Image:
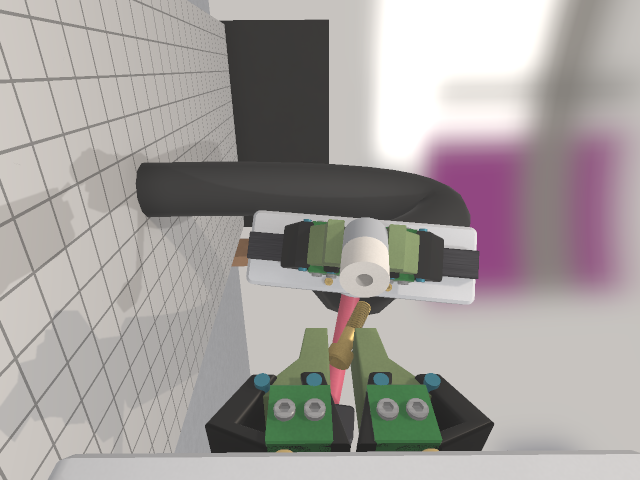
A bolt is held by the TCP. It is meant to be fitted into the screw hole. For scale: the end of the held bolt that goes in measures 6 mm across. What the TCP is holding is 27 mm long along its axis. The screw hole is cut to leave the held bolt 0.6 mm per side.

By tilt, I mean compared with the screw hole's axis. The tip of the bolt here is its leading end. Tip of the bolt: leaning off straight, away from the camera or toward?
Toward
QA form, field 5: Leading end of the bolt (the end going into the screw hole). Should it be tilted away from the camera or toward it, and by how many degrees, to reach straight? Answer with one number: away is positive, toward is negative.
6.0°
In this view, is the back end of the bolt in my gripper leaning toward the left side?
Yes
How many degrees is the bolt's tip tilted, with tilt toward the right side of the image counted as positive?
20.4°
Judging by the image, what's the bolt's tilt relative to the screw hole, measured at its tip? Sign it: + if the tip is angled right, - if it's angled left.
20.4°
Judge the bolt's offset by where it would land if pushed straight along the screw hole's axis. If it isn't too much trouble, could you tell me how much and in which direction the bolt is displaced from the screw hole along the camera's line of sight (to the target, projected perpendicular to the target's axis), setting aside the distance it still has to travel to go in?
1 mm away from the camera
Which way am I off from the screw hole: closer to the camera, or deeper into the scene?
Deeper into the scene.
